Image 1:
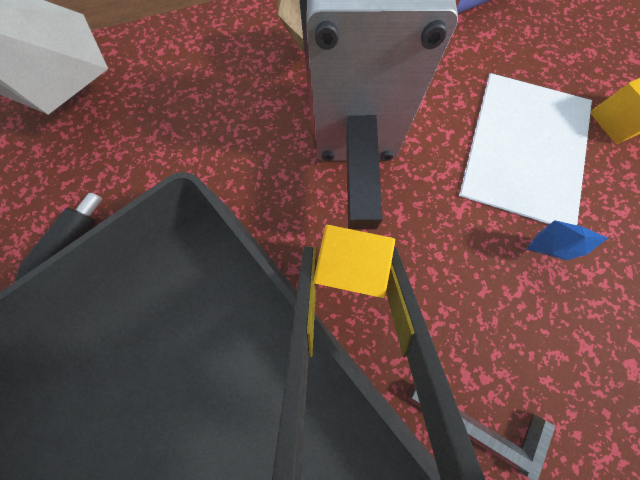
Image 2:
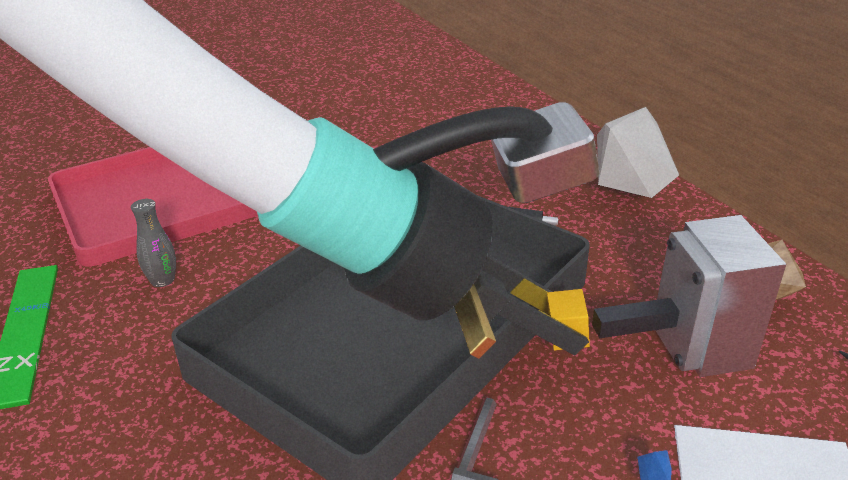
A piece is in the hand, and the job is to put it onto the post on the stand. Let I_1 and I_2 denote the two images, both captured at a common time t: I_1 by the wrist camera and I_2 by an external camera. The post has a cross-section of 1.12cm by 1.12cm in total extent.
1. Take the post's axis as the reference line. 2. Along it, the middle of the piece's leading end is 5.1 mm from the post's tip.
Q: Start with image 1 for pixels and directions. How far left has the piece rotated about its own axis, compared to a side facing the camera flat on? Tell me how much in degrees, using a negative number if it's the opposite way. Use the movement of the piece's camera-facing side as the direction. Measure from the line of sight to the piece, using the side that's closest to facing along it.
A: -4

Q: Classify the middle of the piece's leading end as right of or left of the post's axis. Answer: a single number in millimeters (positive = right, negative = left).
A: -2.8

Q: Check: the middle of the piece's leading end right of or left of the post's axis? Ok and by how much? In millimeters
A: 2.8 mm left

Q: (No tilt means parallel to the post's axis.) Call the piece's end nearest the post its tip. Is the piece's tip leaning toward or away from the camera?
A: It's leaning toward the camera.

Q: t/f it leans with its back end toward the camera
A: false

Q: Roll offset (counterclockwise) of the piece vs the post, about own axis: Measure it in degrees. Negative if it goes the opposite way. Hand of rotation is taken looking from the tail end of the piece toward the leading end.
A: 0

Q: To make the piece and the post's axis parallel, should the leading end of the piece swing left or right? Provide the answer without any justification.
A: left

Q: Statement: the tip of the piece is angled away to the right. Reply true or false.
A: true

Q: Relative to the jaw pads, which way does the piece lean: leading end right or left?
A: right

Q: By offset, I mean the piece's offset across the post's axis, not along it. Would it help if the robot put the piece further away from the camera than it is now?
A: Yes

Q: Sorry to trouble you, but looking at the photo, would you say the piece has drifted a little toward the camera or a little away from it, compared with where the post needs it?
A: toward

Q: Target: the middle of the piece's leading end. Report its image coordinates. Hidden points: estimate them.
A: (356, 236)

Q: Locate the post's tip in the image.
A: (364, 224)

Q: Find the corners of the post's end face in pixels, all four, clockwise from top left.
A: (350, 219), (382, 219), (376, 229), (348, 229)

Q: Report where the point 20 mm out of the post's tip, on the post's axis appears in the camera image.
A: (366, 279)

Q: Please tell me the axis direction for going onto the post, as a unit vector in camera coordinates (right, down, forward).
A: [0.00, -0.97, 0.24]

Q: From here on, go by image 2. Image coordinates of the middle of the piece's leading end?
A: (585, 317)

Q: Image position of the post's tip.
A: (596, 323)

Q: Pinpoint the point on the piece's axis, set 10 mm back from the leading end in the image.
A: (566, 319)

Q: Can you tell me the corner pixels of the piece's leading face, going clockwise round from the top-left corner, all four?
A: (582, 287), (588, 316), (589, 347), (583, 319)

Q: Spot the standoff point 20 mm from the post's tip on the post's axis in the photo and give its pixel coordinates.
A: (560, 329)

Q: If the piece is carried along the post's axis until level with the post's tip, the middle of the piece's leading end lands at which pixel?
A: (595, 316)

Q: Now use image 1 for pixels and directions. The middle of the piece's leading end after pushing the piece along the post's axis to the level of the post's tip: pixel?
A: (356, 222)

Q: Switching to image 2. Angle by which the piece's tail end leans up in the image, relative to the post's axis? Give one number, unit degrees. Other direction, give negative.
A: 3

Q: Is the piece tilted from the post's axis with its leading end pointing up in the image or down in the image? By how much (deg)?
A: 3 deg down

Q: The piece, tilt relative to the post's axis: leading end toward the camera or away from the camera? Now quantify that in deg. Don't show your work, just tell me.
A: 14 deg toward

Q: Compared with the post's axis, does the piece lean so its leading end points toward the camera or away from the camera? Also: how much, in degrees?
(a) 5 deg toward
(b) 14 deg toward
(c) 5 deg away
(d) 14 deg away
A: b
